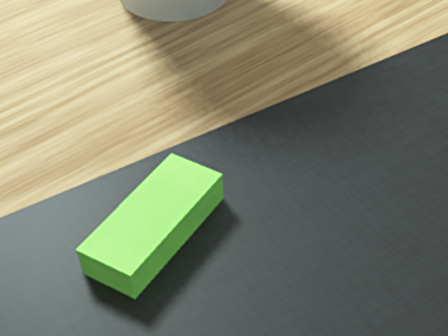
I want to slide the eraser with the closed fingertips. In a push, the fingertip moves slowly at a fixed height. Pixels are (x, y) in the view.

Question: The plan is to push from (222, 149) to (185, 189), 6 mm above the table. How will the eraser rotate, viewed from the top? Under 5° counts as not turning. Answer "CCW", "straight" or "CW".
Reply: straight
